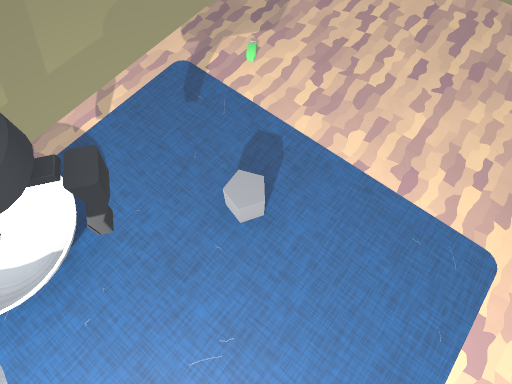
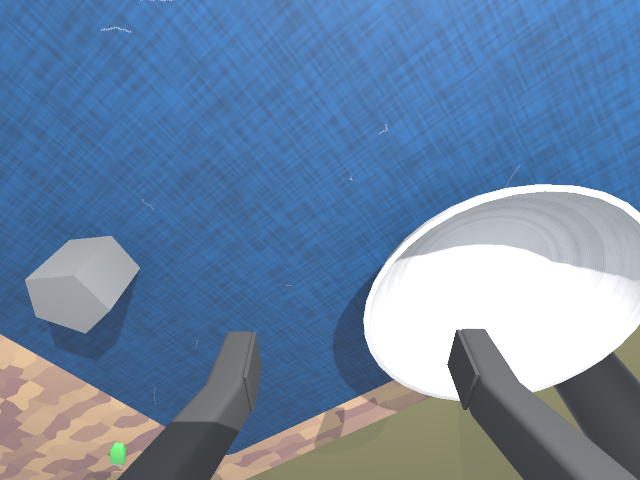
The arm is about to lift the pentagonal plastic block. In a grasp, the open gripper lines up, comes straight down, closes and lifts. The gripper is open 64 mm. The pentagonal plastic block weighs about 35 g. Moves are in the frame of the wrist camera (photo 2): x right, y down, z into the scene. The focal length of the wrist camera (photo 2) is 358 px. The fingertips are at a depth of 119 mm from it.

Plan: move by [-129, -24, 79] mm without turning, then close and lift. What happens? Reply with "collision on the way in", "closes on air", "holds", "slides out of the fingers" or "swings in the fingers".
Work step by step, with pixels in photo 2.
Open fingertips: [50, 263] and [165, 261]
Their height above the table: 12 mm
Way in: clear.
The fingers overlap it by 24 mm from their tips.
Width at the pads: 35 mm
Once gripped, the pads press on it about 20° from head-on.
Weight: about 35 g
Center of mass: [86, 281], 9 mm horizontally from the middle of where it's gripped
The pads can hold that.
Answer: holds
